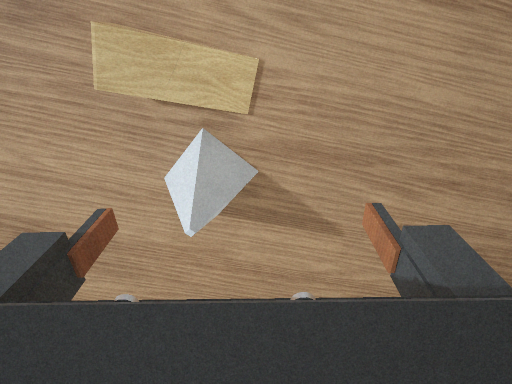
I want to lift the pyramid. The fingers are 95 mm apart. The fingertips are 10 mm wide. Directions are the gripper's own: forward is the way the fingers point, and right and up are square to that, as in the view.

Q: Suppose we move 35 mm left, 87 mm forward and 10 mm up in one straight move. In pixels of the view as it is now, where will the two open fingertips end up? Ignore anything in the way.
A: (117, 130) and (266, 126)

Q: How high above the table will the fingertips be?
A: 34 mm

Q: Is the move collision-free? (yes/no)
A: yes

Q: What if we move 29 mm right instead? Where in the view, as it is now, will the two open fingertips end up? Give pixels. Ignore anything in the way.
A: (190, 216) and (440, 212)

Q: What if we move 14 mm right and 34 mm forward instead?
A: (174, 178) and (370, 173)

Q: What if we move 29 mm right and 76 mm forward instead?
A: (216, 148) and (371, 144)

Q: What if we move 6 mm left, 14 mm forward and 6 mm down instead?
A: (120, 212) and (336, 208)
